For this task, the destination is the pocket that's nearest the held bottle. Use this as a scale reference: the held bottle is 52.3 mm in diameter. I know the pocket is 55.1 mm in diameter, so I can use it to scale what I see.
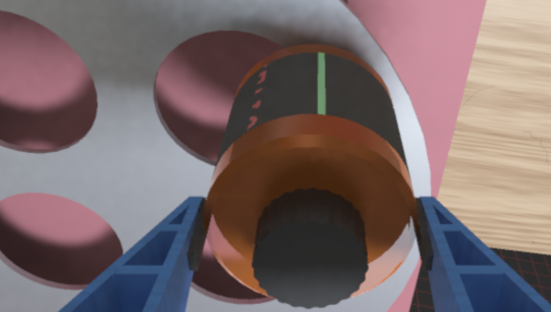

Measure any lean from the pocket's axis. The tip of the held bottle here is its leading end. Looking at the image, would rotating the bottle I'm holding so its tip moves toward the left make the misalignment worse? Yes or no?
Yes
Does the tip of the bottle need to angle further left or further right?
Further right
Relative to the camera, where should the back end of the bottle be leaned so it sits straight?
Away from the camera
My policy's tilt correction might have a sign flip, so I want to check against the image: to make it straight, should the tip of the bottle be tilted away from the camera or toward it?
The tip should be tilted toward the camera.
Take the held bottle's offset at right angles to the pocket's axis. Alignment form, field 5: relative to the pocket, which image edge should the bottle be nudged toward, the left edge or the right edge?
Left edge
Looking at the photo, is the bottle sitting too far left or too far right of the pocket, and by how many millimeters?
Too far right, 25.4 mm
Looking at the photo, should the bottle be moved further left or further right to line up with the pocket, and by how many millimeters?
Further left, 25.4 mm
